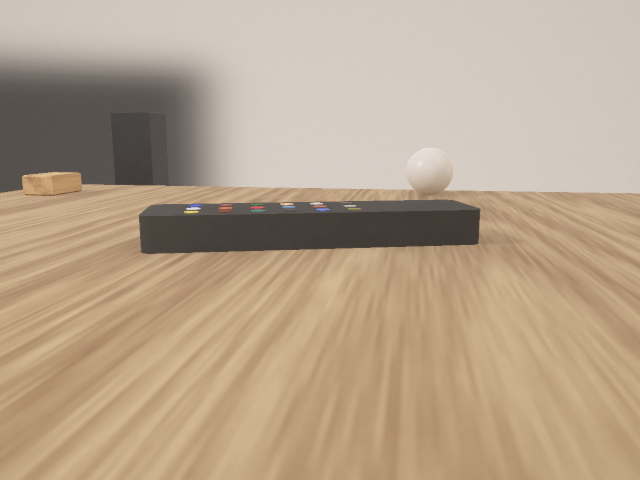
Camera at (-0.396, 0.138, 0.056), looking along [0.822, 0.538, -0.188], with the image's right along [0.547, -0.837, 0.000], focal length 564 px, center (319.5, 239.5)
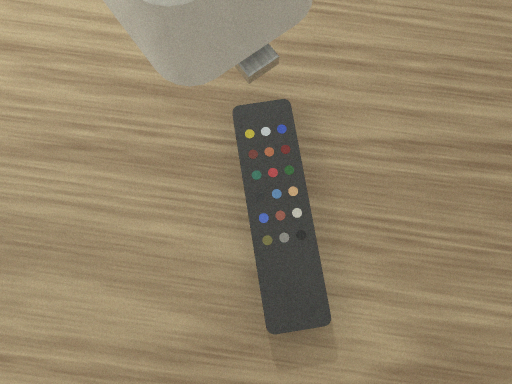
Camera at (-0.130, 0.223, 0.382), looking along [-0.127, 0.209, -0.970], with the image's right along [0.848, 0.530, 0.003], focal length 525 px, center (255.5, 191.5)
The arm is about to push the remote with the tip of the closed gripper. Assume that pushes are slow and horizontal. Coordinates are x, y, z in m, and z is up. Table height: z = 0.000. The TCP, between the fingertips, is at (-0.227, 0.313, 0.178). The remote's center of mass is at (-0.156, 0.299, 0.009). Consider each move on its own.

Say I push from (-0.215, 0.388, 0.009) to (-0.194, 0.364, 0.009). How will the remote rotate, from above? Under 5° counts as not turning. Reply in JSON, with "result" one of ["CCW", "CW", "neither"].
{"result": "neither"}

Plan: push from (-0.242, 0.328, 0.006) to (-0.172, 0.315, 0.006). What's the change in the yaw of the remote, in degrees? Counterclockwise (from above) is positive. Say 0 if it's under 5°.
-20

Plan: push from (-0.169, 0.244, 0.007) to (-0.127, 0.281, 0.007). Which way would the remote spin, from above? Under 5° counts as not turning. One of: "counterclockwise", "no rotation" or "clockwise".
counterclockwise
